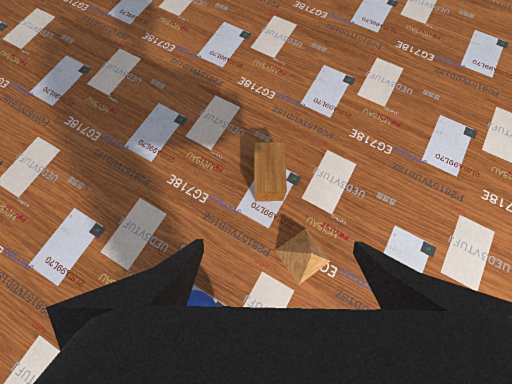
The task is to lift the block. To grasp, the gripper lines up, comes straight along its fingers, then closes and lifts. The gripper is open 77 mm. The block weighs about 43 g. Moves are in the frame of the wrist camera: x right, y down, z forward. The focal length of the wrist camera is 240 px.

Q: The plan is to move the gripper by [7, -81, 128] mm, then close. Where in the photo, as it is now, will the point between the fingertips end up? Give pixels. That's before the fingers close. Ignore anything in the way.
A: [273, 141]

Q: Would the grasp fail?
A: Yes

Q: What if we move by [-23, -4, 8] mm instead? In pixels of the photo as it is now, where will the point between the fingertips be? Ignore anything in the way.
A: [234, 234]

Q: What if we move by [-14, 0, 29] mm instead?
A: [252, 235]

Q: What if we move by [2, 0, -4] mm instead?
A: [283, 247]

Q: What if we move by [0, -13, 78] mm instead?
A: [269, 209]
